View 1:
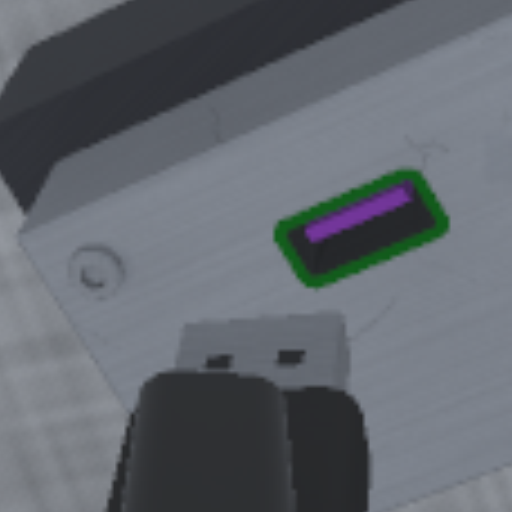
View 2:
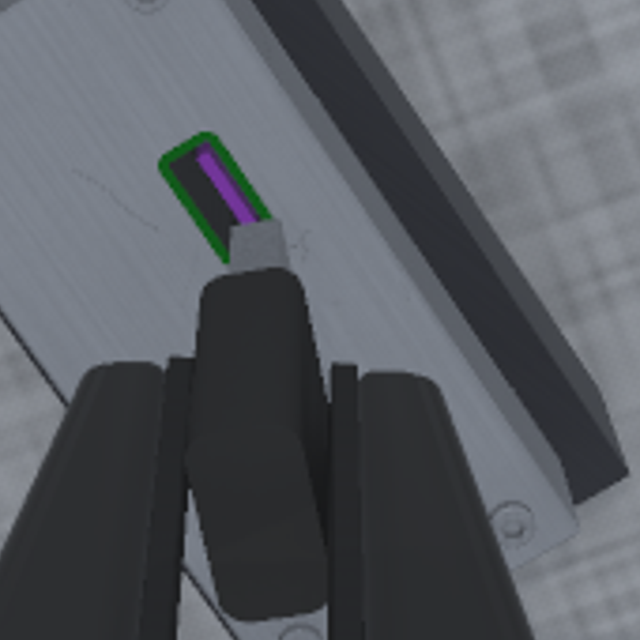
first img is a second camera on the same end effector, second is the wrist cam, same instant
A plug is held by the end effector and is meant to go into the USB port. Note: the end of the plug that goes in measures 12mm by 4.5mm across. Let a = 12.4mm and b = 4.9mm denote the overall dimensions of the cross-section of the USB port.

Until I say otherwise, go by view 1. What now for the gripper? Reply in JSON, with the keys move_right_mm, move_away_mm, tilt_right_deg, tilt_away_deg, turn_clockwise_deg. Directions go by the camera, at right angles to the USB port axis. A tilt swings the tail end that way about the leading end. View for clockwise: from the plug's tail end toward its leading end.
{"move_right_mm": 4.3, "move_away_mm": 3.6, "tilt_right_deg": -5, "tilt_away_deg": -1, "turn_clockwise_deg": -21}

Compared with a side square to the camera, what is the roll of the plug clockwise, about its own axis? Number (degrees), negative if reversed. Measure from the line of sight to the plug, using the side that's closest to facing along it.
-17.6

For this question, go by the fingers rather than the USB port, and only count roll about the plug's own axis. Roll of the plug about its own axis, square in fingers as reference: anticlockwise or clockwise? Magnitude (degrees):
12.7° anticlockwise

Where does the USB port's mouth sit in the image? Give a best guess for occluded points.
[360, 228]

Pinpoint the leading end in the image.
[267, 341]

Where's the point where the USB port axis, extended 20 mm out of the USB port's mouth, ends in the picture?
[322, 357]

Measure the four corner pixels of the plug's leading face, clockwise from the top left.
[183, 321], [342, 309], [351, 360], [193, 372]

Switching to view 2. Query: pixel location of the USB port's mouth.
[220, 200]

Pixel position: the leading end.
[268, 280]

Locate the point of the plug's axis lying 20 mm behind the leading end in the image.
[263, 409]

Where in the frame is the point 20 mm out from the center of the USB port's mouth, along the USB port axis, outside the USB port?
[219, 287]

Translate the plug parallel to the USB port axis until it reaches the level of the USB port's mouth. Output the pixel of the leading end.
[263, 167]

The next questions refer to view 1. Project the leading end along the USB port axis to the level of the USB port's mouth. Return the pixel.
[322, 177]
